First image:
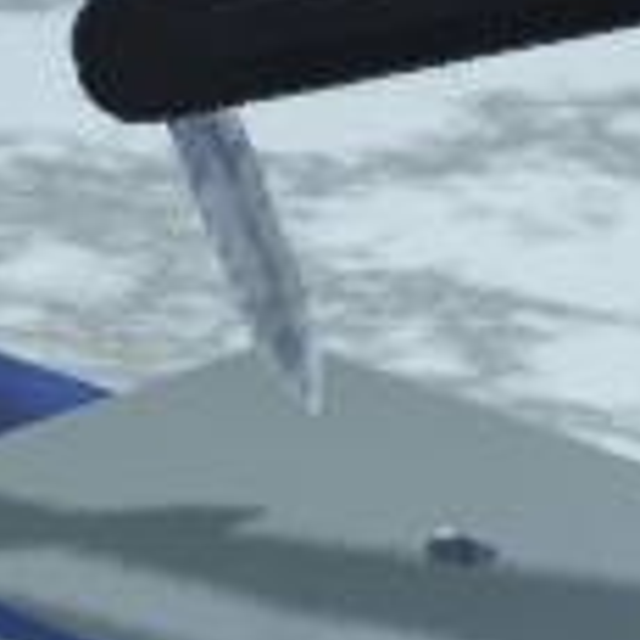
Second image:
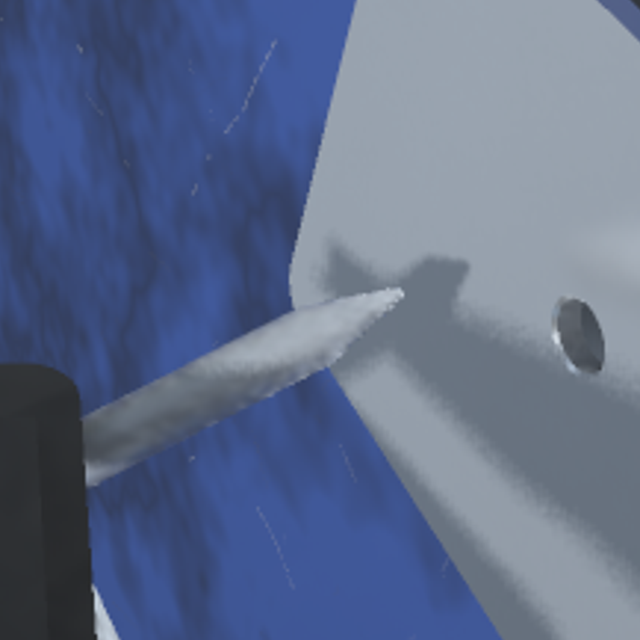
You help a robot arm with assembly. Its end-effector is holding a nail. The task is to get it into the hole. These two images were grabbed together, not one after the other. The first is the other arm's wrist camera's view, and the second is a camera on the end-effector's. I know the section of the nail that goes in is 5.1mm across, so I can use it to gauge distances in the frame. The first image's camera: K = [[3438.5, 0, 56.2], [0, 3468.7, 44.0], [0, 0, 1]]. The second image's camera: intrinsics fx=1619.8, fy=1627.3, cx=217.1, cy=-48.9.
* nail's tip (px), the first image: (315, 410)
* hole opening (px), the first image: (457, 548)
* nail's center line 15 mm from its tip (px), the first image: (254, 252)
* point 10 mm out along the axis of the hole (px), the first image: (467, 418)
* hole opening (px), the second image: (577, 336)
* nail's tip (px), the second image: (402, 291)
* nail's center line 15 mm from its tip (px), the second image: (233, 377)
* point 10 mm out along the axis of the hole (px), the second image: (469, 366)
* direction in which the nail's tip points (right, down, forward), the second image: [0.90, -0.43, 0.09]
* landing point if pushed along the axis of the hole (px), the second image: (487, 271)
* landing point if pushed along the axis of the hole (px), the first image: (307, 515)
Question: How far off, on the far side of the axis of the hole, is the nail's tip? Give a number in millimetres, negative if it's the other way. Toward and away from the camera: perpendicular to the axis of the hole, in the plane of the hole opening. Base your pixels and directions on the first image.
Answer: +3.6
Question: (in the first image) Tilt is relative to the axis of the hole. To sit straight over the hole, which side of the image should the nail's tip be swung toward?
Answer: Left
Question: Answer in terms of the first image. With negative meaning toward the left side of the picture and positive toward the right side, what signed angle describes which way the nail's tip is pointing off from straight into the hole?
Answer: +19°
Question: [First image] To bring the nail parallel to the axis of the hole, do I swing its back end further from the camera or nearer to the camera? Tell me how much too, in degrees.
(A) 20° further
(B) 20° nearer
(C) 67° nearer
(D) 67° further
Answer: A
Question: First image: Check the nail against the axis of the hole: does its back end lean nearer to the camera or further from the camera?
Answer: nearer
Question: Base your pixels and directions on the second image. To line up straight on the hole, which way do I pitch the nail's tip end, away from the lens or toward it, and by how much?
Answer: Away from the lens, 25°
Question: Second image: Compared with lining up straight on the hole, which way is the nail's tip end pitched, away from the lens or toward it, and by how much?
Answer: Toward the lens, 25°
